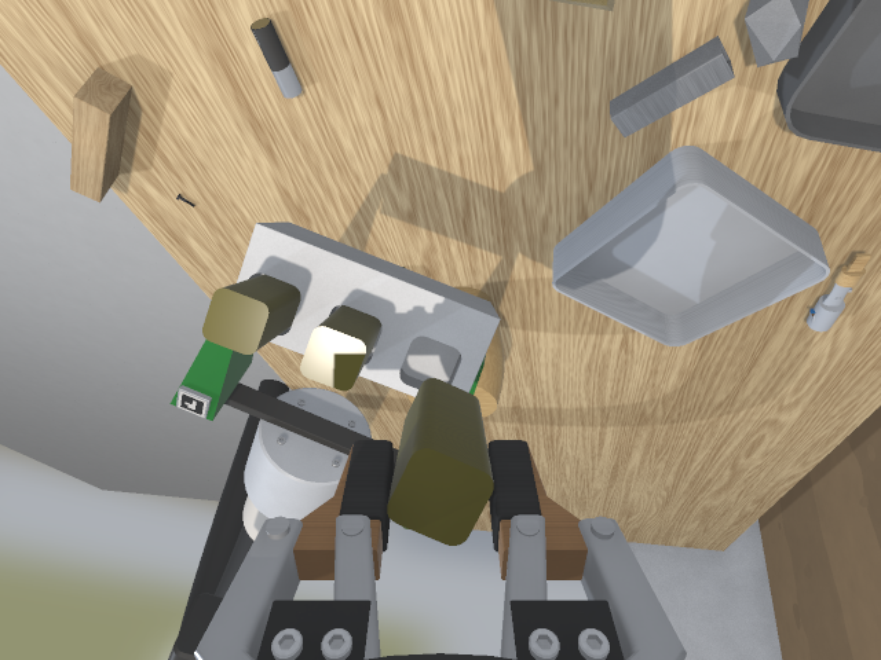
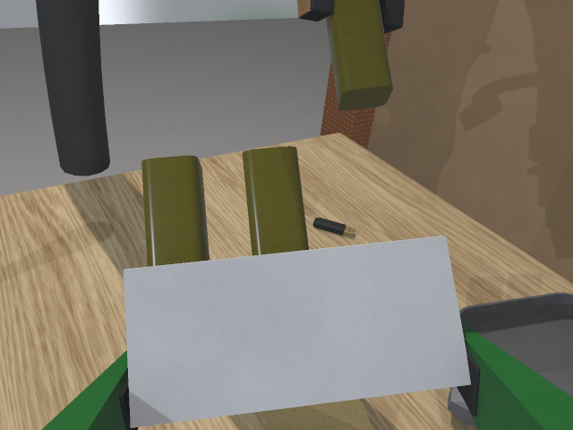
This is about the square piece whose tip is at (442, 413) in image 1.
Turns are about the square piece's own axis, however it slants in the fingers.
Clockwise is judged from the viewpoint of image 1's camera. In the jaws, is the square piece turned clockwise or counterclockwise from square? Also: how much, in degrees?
25.1° clockwise

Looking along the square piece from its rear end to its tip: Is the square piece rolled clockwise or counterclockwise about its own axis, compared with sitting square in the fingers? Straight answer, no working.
clockwise

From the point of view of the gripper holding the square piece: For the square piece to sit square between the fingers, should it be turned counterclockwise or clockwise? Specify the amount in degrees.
25.1° counterclockwise

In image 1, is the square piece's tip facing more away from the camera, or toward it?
away

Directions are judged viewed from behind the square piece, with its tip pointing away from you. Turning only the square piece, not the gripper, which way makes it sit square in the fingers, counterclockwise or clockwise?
counterclockwise
